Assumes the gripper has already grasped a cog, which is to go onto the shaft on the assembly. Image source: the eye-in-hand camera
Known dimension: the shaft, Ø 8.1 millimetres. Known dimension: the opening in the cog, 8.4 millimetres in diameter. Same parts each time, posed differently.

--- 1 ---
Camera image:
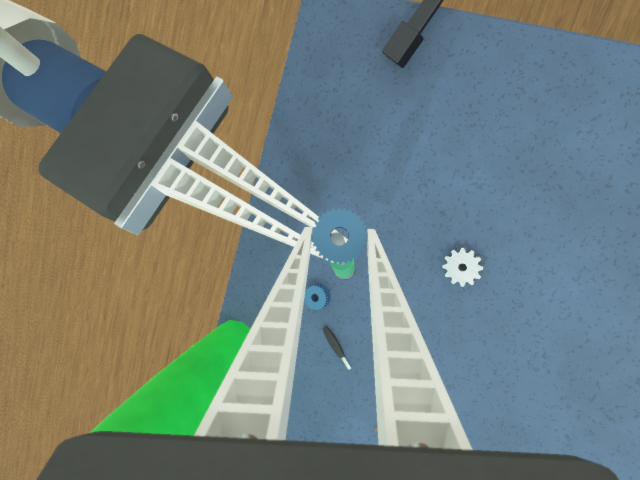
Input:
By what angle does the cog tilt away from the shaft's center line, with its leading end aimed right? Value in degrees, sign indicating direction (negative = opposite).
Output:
-3
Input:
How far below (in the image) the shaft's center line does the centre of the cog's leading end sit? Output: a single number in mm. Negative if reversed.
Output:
-0.1
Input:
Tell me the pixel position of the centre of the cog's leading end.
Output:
(339, 236)
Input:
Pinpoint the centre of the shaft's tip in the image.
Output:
(336, 240)

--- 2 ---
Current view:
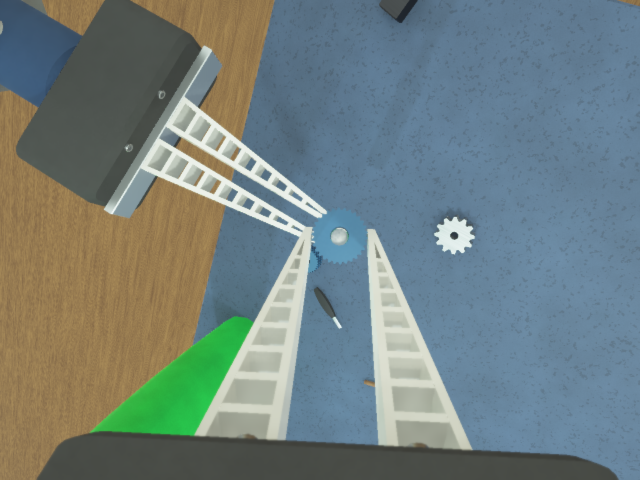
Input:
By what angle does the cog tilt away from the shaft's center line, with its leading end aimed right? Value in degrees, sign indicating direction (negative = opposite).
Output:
0
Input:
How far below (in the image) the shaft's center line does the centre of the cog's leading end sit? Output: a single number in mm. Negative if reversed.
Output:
0.1
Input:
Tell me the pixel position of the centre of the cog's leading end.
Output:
(339, 236)
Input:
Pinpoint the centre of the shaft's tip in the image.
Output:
(339, 237)

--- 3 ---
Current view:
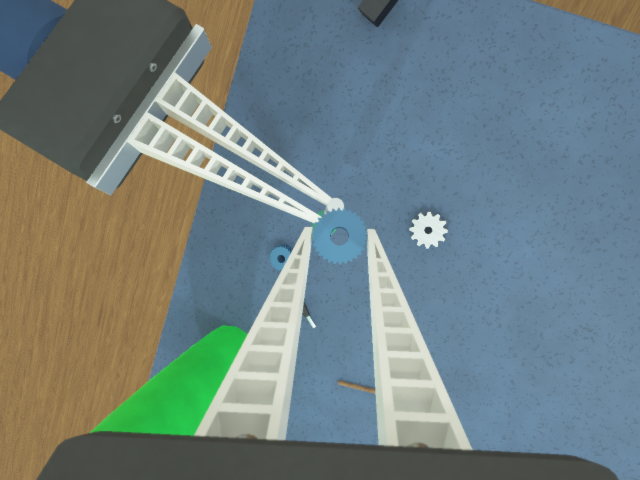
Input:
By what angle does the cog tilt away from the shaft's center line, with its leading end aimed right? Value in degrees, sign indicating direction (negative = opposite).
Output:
6
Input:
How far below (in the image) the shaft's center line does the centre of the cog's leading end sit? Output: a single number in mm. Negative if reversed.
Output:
15.9
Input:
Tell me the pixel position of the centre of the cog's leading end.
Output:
(339, 236)
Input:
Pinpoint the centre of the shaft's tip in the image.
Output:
(335, 206)

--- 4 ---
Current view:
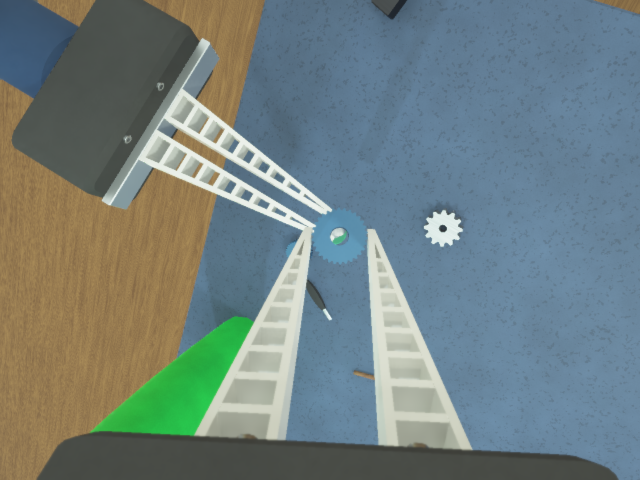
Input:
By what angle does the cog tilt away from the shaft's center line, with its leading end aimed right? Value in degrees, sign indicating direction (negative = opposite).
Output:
2
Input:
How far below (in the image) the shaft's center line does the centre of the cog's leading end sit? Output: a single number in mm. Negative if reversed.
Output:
4.7
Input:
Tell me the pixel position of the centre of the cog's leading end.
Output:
(339, 236)
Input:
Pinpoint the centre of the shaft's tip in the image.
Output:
(338, 227)

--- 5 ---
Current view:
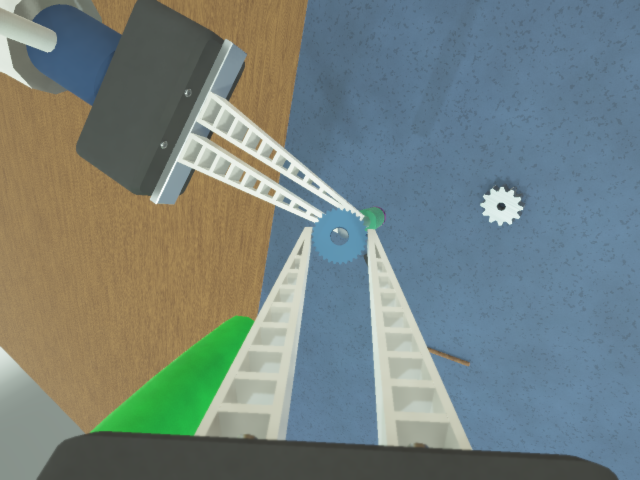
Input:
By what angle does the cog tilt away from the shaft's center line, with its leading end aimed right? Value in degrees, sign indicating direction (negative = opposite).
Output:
-12
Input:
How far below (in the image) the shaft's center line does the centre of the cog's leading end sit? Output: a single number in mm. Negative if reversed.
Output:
1.9
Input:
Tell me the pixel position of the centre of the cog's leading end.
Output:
(339, 236)
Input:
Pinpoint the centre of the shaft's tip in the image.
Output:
(345, 230)

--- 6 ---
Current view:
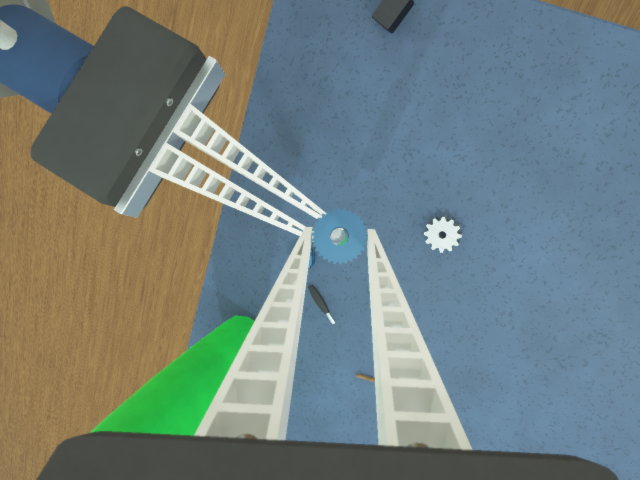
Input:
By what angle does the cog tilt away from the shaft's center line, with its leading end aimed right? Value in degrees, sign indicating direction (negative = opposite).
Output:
1
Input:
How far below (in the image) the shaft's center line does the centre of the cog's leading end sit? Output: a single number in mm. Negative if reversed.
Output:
1.3
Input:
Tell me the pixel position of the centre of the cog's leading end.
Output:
(339, 236)
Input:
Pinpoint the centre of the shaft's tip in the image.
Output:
(337, 235)

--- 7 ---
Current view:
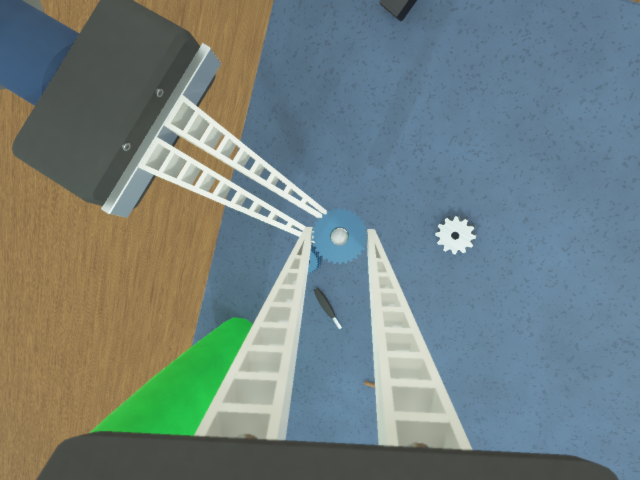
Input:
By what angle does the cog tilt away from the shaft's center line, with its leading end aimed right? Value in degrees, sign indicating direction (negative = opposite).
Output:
0
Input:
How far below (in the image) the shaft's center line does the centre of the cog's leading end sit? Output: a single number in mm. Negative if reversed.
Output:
0.0
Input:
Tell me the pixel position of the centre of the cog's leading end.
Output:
(339, 236)
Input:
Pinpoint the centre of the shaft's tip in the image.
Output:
(339, 237)

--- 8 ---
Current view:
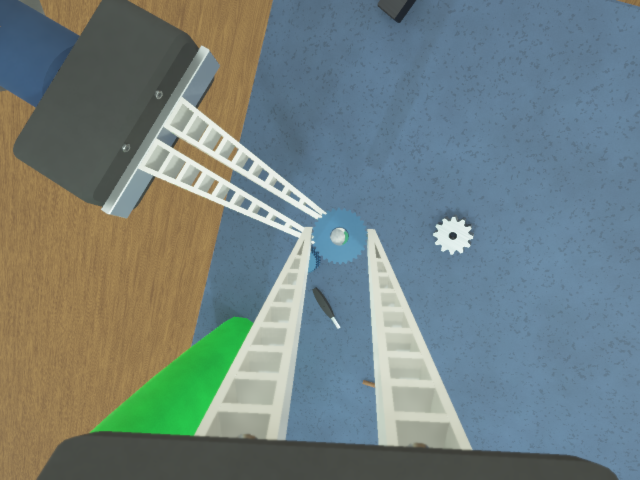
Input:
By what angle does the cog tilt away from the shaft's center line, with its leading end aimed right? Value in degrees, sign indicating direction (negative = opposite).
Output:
0
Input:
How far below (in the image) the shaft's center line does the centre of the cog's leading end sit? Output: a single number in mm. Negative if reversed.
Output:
-0.1
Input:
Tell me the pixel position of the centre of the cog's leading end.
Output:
(339, 236)
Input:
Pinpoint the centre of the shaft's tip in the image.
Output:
(336, 237)
